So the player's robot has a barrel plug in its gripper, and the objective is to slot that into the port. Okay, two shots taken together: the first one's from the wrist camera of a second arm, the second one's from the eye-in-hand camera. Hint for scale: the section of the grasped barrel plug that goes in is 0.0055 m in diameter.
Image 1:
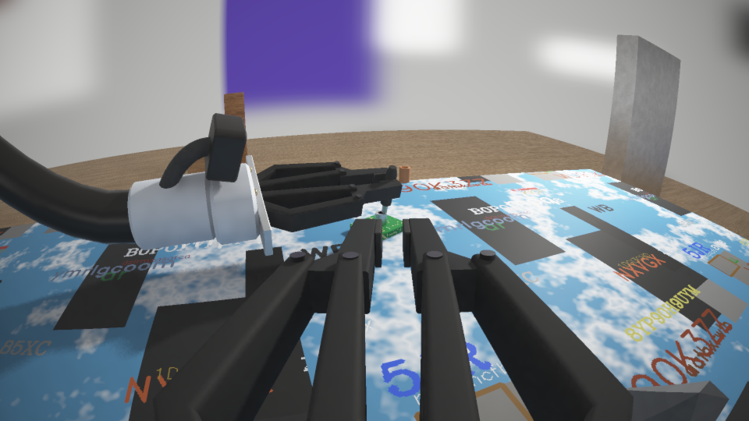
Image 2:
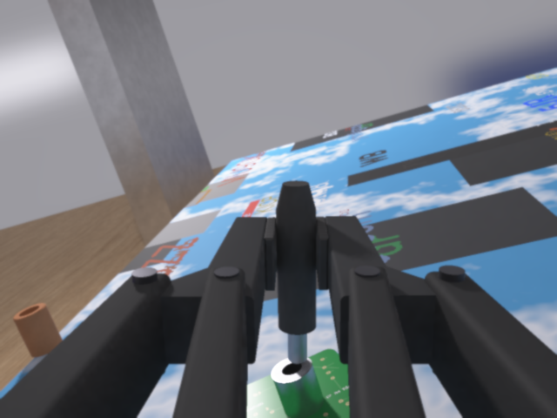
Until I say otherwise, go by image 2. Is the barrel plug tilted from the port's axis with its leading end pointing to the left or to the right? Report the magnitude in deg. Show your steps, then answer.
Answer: Leading end at [297, 360]
50 mm back along its center line: [295, 188]
If it were straight, that would be at [241, 197]
The difference has a component of 53.3 px to the right
At about 3.87 px/mm, that's 53.3 / 3.87 = 13.8 mm
Its upper end leans asin(13.8 / 50) = 16° that way, so its leading end points to the left
Final answer: 16 degrees left
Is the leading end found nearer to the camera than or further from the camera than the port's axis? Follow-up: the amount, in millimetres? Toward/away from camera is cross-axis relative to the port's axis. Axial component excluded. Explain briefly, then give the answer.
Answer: Image 2: leading end at [297, 360], port at [291, 368]
Image 1: leading end at [384, 212], port at [381, 212]
Let g be the gap along the axis, d the offset away from image 2's camera, and s the offset to the right in image 2
s ≈ 2.3 mm
In image 2 it looks 1.5 mm out along the axis: 0.85 g + 0.52 d = 1.5
In image 1 it looks 2.9 mm across the axis (right is positive): 0.8 d + 0.6 s = 2.9
Solving: g = 0.6 mm, d = 1.9 mm
Final answer: 1.9 mm further
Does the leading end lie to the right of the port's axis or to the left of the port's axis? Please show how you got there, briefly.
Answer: Leading end at [297, 360], port at [291, 368]
Gap along the axis ≈ 0.7 mm
Pushed straight in, it lands at [298, 362]
Its miss has a component of 8.2 px to the right
Scale that way ≈ 3.56 px/mm
Offset = 8.2 / 3.56 = 2.3 mm
Final answer: Right
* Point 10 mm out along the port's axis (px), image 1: [381, 203]
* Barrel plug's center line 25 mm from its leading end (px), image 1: [388, 191]
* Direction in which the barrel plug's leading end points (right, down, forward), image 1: [-0.15, 0.79, 0.59]
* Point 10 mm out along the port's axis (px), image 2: [281, 338]
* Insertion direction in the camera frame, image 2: [0.30, 0.92, 0.26]
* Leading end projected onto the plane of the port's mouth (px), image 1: [384, 212]
